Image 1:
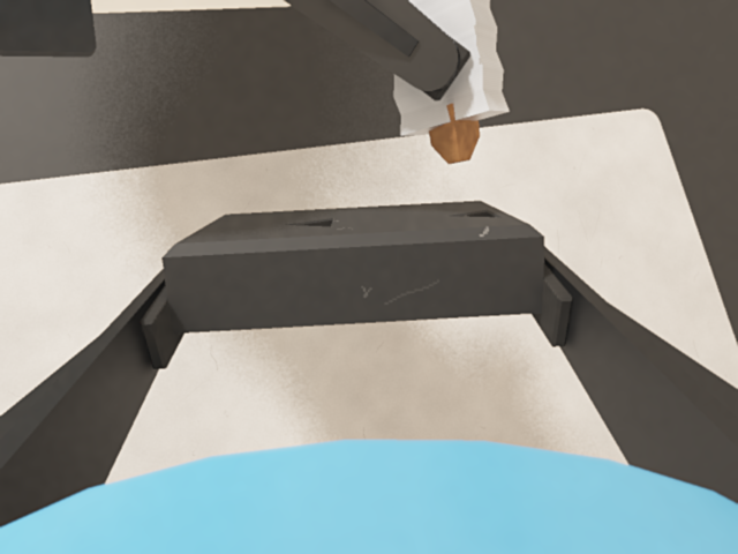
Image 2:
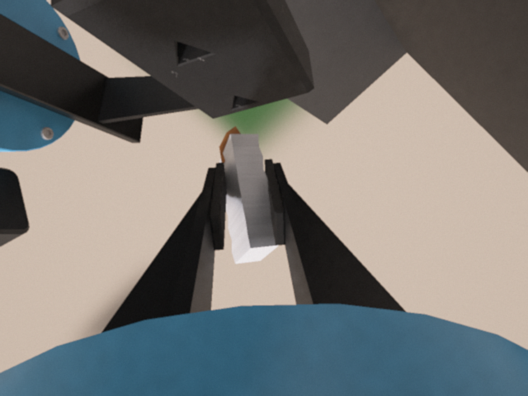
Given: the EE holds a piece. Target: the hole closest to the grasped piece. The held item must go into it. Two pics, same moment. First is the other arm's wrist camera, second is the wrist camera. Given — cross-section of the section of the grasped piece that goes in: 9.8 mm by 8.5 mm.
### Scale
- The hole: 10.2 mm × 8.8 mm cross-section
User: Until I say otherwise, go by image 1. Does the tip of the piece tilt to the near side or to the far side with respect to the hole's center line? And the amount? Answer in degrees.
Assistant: 5.6° to the near side
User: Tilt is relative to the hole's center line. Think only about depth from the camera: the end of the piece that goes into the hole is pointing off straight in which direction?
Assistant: Toward the camera
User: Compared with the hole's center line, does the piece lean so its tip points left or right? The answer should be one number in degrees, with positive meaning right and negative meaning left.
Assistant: 9.0
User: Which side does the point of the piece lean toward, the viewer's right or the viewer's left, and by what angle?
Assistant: The viewer's right, 9.0°
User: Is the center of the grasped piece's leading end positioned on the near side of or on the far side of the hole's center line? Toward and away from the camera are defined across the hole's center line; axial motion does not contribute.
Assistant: Near side
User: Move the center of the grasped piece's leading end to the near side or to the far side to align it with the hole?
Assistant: Far side
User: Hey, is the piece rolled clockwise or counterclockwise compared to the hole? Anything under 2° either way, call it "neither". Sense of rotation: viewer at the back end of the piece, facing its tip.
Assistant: Clockwise
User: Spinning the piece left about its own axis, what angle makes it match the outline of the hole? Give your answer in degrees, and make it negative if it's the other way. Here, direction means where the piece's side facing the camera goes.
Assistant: -39.4
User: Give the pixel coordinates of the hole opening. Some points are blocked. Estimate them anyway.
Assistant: (478, 214)
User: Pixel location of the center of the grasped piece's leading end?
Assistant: (459, 162)
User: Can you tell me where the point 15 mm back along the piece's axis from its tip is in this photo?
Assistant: (446, 82)
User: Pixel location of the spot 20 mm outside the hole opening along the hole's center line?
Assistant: (479, 110)
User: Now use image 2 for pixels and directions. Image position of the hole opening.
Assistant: (242, 103)
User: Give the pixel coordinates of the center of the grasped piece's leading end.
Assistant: (233, 130)
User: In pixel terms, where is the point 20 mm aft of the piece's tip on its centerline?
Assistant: (243, 186)
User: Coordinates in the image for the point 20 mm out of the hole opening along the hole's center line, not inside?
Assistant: (248, 159)
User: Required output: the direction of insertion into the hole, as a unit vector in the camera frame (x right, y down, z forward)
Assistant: [-0.11, -0.97, 0.20]
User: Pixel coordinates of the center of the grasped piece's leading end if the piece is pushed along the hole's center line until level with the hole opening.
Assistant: (230, 99)
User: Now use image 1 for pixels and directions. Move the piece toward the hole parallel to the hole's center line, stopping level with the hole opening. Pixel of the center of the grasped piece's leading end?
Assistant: (459, 217)
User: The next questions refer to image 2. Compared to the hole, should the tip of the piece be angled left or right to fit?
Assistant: Right.
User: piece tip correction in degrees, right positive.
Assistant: 3.9
